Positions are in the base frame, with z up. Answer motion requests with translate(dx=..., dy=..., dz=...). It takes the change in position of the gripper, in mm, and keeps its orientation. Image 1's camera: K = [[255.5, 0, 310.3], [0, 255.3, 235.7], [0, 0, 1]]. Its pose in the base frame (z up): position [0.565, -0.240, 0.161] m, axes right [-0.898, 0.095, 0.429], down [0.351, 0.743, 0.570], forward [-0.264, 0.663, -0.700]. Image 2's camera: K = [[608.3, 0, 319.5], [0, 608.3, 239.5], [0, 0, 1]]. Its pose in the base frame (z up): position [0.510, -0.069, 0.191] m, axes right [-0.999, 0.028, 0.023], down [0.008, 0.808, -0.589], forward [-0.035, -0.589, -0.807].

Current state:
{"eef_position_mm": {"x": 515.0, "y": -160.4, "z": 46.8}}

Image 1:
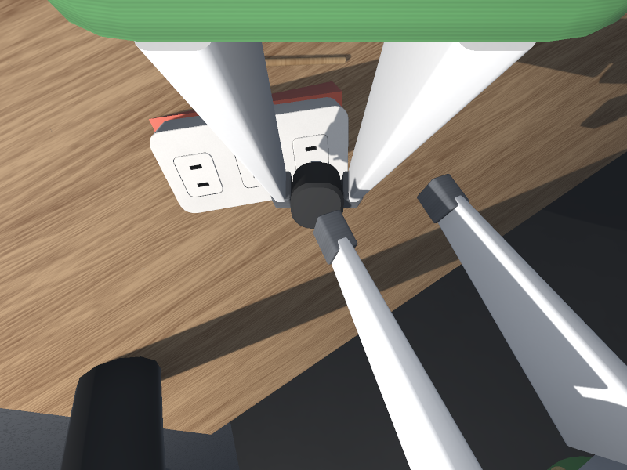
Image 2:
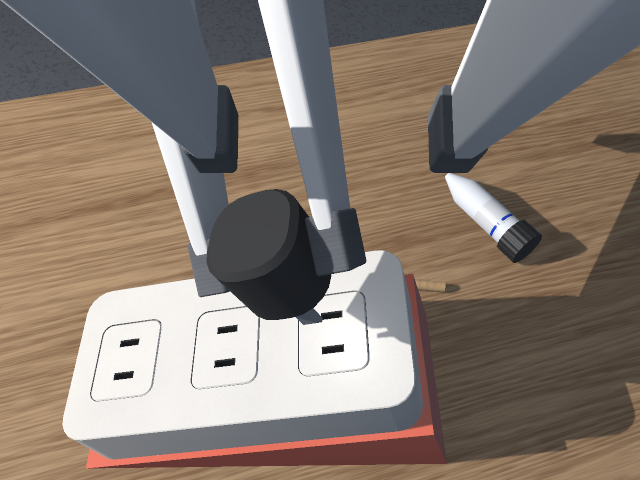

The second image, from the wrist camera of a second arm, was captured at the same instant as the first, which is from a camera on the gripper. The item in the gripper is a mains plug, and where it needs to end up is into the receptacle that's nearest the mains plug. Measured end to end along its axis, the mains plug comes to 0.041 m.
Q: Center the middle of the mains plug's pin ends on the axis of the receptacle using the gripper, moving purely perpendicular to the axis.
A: translate(dx=-1.0, dy=0.0, dz=0.3)
